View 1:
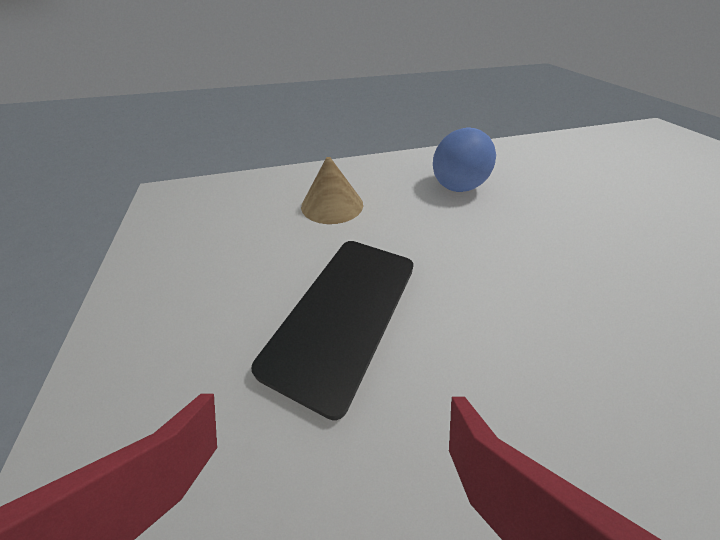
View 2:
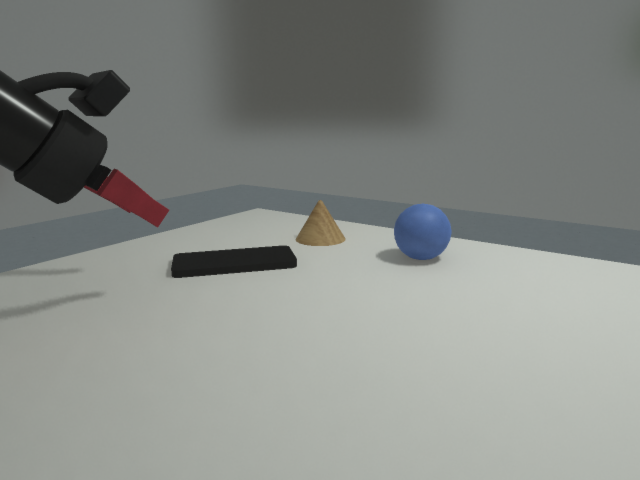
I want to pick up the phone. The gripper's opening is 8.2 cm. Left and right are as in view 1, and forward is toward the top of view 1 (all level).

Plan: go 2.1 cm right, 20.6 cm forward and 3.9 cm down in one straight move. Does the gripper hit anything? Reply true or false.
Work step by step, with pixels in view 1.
Path of the gripper's tip: (332, 422) to (371, 195)
Height above the table: 8.1 cm to 4.2 cm
Nothing is in the way.
Answer: false
